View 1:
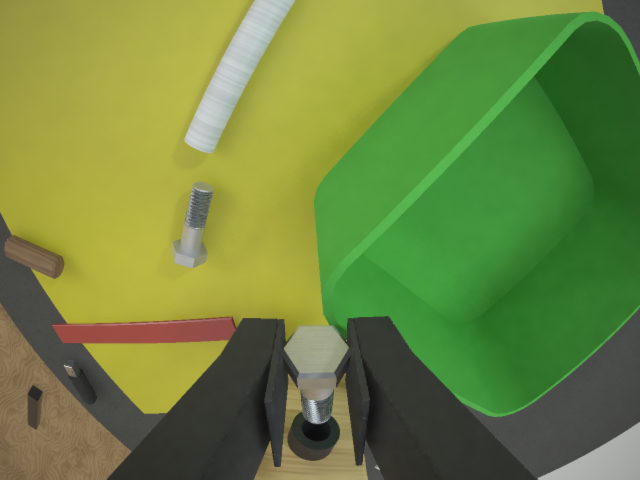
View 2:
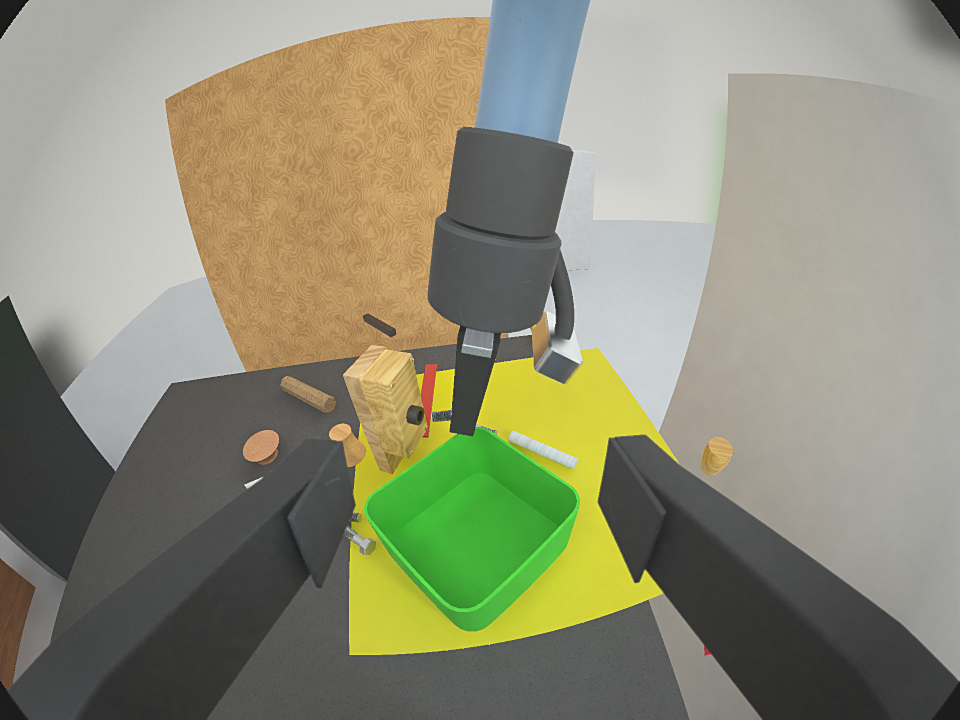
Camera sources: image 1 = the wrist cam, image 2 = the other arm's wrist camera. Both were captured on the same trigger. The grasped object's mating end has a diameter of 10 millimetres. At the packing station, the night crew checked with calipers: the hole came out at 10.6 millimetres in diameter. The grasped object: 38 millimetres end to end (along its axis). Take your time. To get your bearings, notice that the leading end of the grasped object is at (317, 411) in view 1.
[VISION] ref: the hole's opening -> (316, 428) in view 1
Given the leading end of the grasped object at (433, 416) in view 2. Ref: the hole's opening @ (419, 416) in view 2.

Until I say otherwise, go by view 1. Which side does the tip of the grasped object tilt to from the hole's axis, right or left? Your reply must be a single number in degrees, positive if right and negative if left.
+9
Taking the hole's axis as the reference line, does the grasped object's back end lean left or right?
Left
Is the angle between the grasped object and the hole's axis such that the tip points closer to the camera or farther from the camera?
Farther
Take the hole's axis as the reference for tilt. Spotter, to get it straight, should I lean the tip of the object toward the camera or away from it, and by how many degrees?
Toward the camera, 14°
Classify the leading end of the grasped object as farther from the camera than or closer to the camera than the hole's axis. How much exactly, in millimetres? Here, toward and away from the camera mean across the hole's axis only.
Closer, 1.1 mm
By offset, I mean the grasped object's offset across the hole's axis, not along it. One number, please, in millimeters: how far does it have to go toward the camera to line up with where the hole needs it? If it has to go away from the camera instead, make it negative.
-1.1 mm
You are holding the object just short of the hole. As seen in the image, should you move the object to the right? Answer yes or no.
Yes
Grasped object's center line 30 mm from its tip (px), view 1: (316, 365)
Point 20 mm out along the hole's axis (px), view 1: (330, 398)
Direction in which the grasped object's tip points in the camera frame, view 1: [0.00, 0.79, 0.61]
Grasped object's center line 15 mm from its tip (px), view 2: (448, 415)
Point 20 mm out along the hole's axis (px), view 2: (439, 420)
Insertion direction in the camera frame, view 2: [-0.95, -0.14, 0.29]
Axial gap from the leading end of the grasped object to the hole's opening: 12.3 mm
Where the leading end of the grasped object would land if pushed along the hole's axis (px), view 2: (421, 414)
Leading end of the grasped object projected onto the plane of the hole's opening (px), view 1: (309, 428)
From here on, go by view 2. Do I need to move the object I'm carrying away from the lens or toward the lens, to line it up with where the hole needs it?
I need to move it toward the lens.
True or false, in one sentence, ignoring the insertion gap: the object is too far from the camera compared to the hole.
True, it is too far from the camera.
